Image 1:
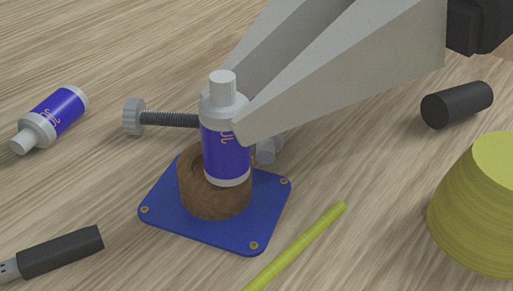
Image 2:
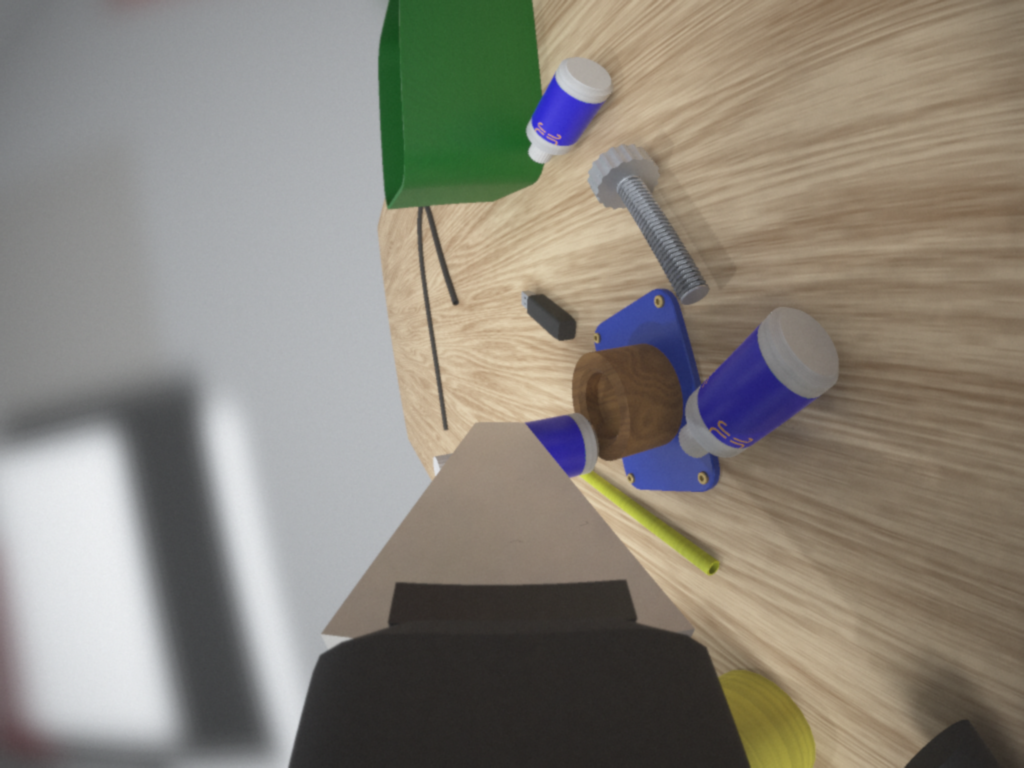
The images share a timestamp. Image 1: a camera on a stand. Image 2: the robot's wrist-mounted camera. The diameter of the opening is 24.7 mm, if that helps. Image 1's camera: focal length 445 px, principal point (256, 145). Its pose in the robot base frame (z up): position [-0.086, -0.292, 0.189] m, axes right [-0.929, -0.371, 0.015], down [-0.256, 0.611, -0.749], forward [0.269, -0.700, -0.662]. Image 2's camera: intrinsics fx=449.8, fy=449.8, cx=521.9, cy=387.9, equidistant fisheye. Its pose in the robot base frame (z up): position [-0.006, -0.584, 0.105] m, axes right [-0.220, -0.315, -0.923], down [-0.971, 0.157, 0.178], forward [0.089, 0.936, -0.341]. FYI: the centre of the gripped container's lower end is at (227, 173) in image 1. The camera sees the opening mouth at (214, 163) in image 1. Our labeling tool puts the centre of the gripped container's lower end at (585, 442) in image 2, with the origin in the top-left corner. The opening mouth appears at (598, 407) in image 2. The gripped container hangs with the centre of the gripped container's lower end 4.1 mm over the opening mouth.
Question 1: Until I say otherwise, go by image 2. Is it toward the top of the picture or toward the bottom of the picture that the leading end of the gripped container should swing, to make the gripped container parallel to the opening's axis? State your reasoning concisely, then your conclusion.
Leading end at (585, 442)
10 mm back along its center line: (561, 447)
If it were straight, that would be at (561, 448)
The difference has a component of 0.8 px toward the top of the picture
At about 2.76 px/mm, that's 0.8 / 2.76 = 0.3 mm
Its tail end leans asin(0.3 / 10) = 2° that way, so its leading end points toward the bottom of the picture
Answer: up
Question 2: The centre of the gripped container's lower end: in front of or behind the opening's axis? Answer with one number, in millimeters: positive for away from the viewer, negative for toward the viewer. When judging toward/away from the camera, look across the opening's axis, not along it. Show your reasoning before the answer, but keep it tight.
Image 2: leading end at (585, 442), opening at (598, 407)
Image 1: leading end at (227, 173), opening at (214, 163)
Let g be the gap along the axis, d the offset away from image 2's camera, and s the offset downward in image 2
s ≈ 11.2 mm
In image 2 it looks 7.5 mm out along the axis: 0.88 g + 0.48 d - 0.02 s = 7.5
In image 1 it looks -5.7 mm out along the axis: 0.72 g - 0.62 d - 0.31 s = -5.7
Solving: g = 4.2 mm, d = 8.4 mm
Answer: 8.4
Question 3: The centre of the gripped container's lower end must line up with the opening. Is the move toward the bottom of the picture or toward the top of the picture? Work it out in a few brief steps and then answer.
Leading end at (585, 442), opening at (598, 407)
Gap along the axis ≈ 4.1 mm
Pushed straight in, it lands at (594, 439)
Its miss has a component of 30.7 px toward the bottom of the picture
Scale that way ≈ 2.73 px/mm
Offset = 30.7 / 2.73 = 11.2 mm
Answer: up
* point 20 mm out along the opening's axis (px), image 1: (212, 134)
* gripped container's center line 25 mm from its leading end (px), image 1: (225, 133)
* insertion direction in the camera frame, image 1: [-0.01, 0.75, 0.66]
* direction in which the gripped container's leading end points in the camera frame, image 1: [0.00, 0.78, 0.63]
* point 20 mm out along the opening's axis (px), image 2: (547, 418)
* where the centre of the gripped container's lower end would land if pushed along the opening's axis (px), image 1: (227, 179)
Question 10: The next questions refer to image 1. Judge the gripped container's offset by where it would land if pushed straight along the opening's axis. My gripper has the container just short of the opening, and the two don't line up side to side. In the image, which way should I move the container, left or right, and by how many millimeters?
Left, 6.4 mm
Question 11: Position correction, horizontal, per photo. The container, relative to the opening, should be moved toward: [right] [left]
Left
